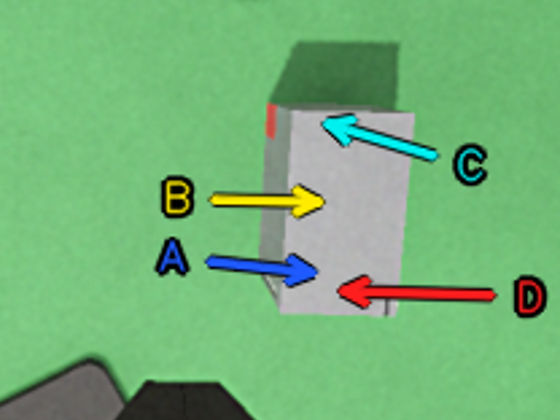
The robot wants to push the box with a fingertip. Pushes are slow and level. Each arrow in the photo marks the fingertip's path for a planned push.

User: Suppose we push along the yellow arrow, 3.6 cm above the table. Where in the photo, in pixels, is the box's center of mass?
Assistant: [326, 201]

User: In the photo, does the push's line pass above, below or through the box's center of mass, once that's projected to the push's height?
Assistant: Through it

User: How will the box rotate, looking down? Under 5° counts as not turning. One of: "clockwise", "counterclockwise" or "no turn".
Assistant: no turn
